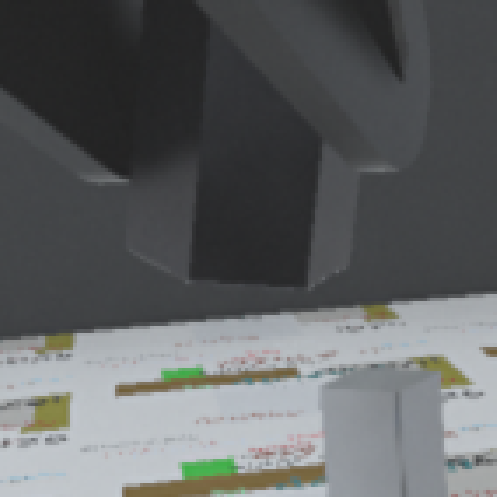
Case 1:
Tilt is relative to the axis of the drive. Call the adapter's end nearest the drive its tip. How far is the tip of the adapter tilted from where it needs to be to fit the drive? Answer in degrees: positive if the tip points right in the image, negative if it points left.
-10°
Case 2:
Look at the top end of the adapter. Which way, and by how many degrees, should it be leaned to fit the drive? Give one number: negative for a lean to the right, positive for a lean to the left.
+10°
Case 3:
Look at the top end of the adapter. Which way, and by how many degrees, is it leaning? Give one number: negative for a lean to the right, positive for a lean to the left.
-10°
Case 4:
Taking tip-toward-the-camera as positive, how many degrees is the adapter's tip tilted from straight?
-8 degrees
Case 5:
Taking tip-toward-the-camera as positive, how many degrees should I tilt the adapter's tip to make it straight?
8 degrees
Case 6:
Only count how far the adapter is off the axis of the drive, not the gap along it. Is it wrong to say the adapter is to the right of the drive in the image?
Yes
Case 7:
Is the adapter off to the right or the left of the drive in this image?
The left
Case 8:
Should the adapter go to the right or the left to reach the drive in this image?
The right
